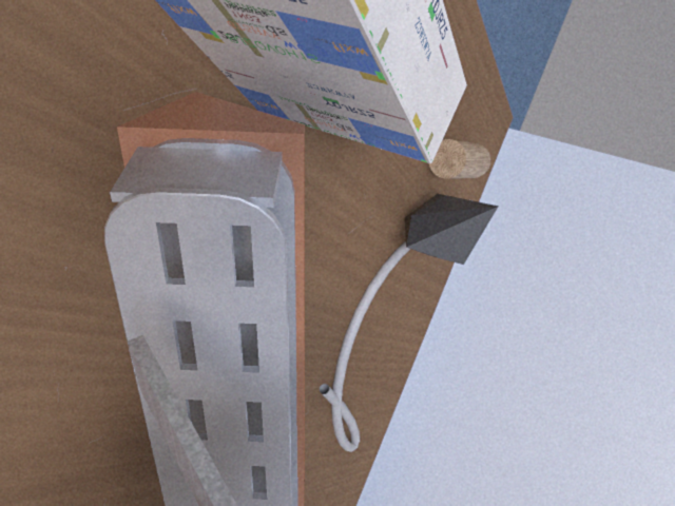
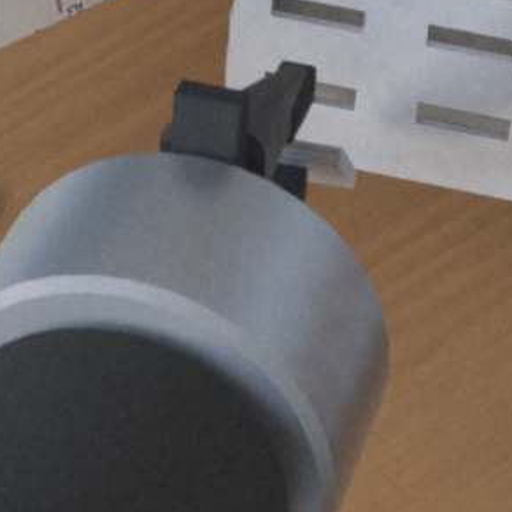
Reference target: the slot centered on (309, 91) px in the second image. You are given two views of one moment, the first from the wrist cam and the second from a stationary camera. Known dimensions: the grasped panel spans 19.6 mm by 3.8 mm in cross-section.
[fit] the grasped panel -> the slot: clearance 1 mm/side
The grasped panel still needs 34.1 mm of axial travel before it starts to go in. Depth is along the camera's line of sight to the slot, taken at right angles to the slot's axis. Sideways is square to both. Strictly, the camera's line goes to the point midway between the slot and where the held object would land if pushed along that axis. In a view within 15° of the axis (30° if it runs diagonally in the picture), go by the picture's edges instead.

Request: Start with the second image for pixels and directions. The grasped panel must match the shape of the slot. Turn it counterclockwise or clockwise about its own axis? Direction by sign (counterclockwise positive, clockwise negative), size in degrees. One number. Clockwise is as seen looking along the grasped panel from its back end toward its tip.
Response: -1
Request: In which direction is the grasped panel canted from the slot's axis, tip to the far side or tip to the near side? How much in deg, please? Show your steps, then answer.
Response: Tip at (310, 173)
50 mm back along its center line: (297, 157)
If it were straight, that would be at (254, 294)
The difference has a component of 117.0 px to the near side
At about 4.12 px/mm, that's 117.0 / 4.12 = 28.4 mm
Its back end leans asin(28.4 / 50) = 35° that way, so its tip points to the far side
So: 35° to the far side
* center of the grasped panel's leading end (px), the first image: (141, 363)
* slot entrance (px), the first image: (171, 254)
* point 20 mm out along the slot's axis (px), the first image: (153, 300)
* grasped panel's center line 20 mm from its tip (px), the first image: (173, 423)
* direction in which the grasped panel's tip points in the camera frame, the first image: [-0.55, -0.57, 0.61]
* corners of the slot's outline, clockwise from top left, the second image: (265, 71), (356, 89), (354, 111), (263, 92)
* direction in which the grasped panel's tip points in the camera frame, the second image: [0.02, 0.04, 1.00]
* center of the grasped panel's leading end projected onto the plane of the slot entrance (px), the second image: (344, 99)
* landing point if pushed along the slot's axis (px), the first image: (173, 277)
